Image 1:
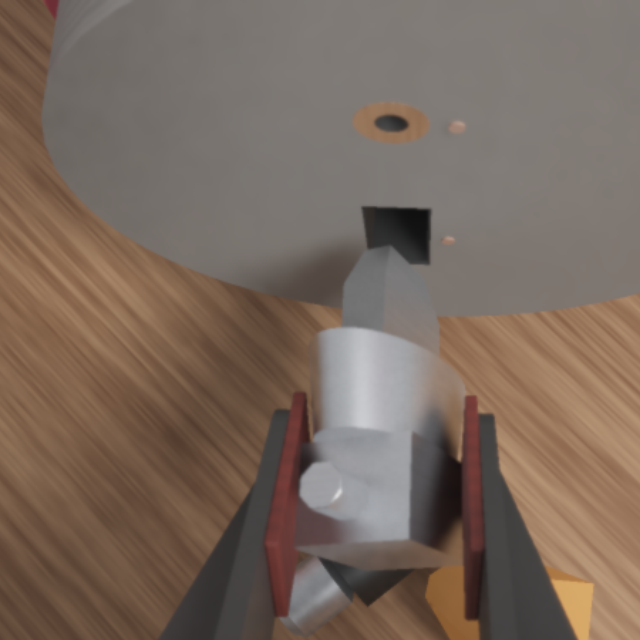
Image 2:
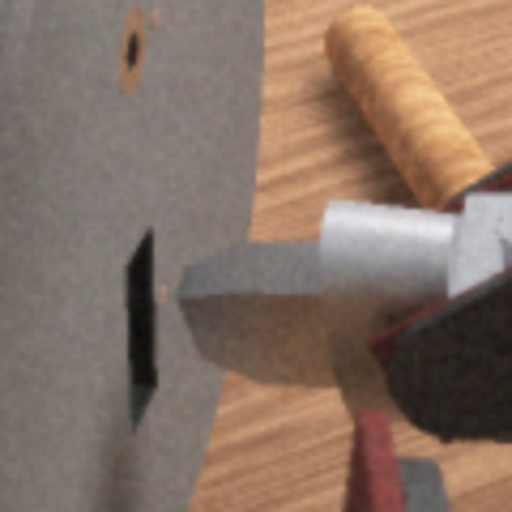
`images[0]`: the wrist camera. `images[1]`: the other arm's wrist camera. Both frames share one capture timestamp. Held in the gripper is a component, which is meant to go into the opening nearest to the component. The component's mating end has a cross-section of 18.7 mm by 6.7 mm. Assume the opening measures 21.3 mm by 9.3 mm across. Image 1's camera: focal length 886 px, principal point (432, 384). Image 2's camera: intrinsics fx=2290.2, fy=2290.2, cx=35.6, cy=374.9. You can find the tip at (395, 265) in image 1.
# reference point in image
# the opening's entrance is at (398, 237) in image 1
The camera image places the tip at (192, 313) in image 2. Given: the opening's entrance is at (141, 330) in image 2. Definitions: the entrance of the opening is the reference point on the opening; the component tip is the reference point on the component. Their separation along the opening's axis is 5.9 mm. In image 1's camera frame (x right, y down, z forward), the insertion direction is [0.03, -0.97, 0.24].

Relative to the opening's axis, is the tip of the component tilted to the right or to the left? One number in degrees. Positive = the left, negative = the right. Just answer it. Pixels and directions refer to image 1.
1
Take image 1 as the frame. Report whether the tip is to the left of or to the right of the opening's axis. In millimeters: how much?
0 mm
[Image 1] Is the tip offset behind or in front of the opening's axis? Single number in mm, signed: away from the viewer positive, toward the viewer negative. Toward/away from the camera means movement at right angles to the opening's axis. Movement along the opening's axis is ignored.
-3
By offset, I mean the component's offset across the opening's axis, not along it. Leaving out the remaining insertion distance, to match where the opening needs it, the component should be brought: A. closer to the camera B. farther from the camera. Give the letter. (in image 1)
B
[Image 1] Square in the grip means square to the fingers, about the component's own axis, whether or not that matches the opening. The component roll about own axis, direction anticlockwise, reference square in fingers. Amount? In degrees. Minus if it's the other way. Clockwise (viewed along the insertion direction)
25
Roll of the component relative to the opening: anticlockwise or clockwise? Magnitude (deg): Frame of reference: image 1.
25 deg anticlockwise
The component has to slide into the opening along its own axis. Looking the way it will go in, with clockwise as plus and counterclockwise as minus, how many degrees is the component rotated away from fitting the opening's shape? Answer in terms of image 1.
-25°
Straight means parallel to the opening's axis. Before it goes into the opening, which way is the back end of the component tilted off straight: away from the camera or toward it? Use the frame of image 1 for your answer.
The back end is tilted 6° toward the camera.
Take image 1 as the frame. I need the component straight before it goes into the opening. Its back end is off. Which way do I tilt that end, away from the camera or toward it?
Away from the camera.
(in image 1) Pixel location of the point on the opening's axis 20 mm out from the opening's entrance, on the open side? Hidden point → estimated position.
(392, 358)
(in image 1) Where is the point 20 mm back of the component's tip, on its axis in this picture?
(391, 387)
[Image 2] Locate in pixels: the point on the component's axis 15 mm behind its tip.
(324, 316)
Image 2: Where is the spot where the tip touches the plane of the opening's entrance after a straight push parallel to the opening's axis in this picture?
(140, 306)
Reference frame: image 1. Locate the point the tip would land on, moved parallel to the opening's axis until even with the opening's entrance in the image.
(397, 229)
